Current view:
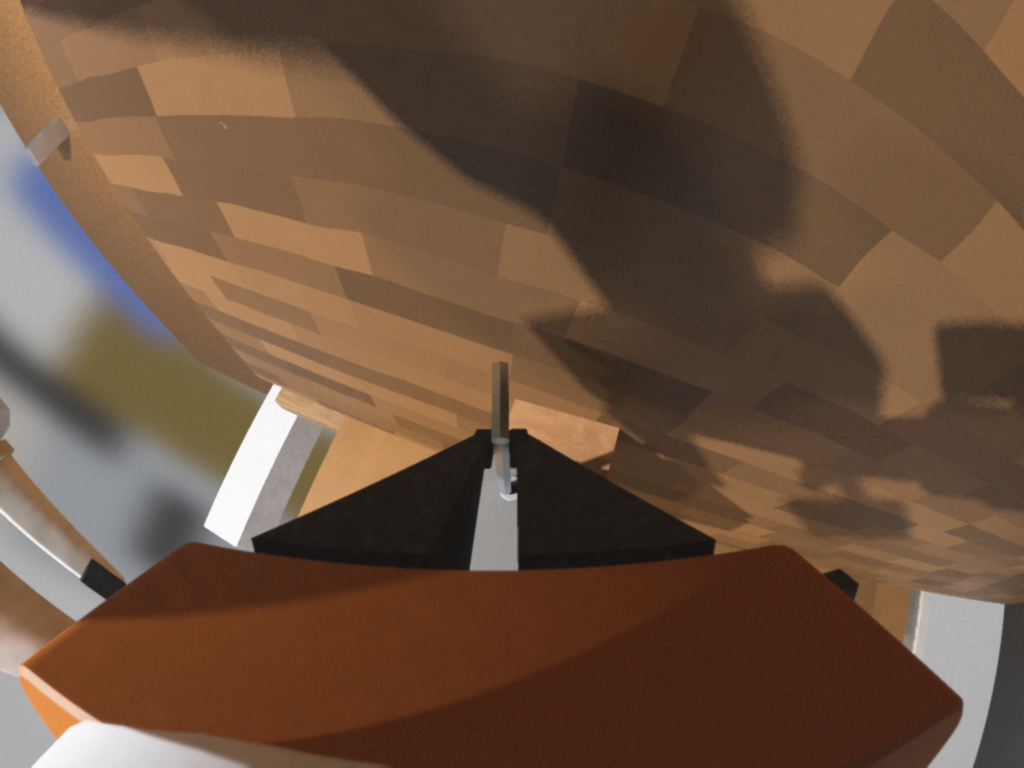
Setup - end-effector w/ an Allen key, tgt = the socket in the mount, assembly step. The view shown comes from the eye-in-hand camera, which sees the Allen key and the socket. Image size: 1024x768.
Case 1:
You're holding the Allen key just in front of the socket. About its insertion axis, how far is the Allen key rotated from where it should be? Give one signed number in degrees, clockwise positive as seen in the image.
-20°
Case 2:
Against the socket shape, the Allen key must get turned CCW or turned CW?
CW
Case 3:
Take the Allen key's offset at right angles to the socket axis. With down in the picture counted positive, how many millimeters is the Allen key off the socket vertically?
1 mm
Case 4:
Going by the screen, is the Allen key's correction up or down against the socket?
The correction is up on the screen.
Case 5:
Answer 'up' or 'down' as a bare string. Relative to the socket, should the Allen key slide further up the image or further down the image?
up
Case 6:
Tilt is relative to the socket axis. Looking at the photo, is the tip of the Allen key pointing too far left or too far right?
It's pointing too far left.
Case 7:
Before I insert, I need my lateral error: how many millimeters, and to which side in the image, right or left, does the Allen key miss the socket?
3 mm, left
